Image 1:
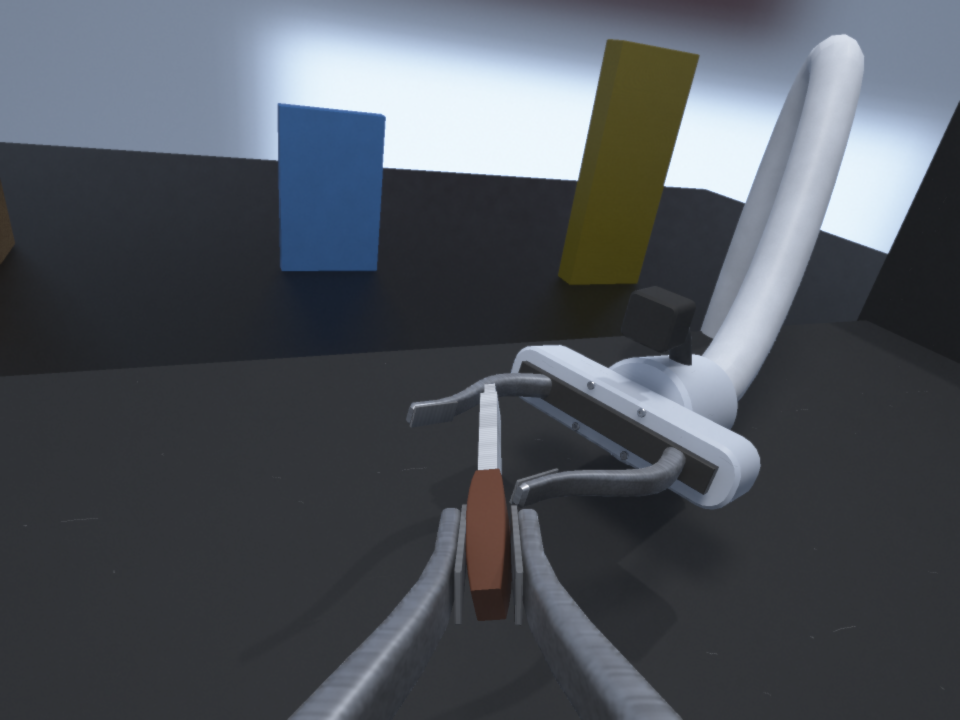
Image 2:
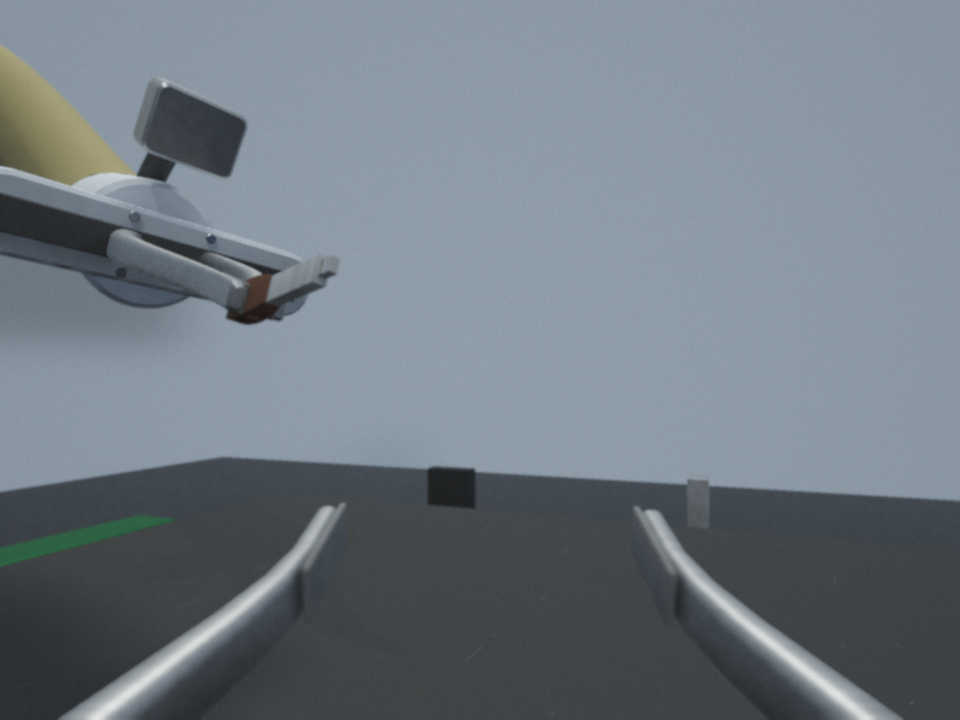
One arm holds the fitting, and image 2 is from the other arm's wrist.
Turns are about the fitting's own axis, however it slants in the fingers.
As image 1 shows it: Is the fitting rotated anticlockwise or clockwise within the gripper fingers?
Anticlockwise
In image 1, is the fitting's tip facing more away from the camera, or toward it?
Away
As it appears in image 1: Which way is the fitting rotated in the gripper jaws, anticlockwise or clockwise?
Anticlockwise
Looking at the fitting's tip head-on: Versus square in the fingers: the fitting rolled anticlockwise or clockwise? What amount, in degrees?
Clockwise, 8°
